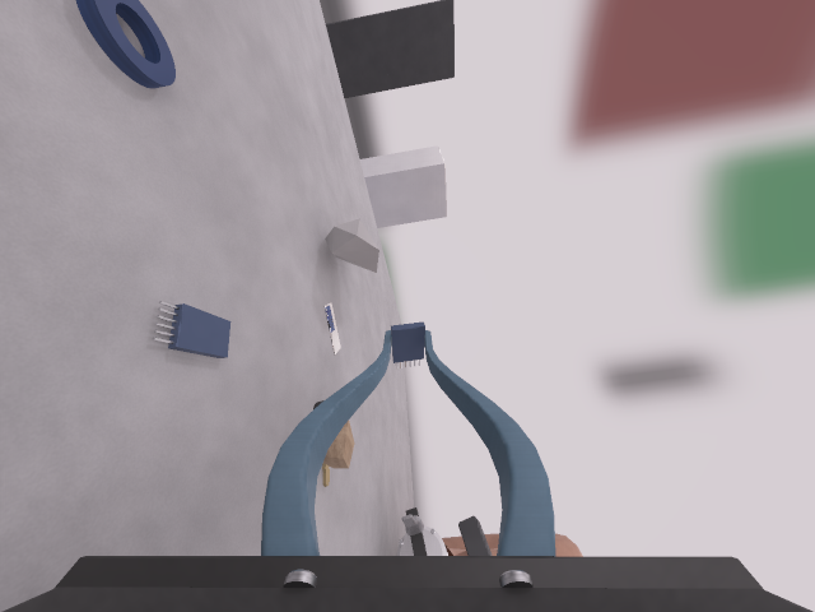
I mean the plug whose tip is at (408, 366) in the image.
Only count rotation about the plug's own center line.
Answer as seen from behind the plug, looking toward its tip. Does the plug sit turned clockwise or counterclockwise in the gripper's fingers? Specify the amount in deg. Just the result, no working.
counterclockwise, 10 deg
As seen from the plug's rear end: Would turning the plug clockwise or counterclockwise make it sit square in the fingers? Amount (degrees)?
clockwise, 10 deg
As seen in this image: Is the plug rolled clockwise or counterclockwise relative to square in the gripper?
counterclockwise
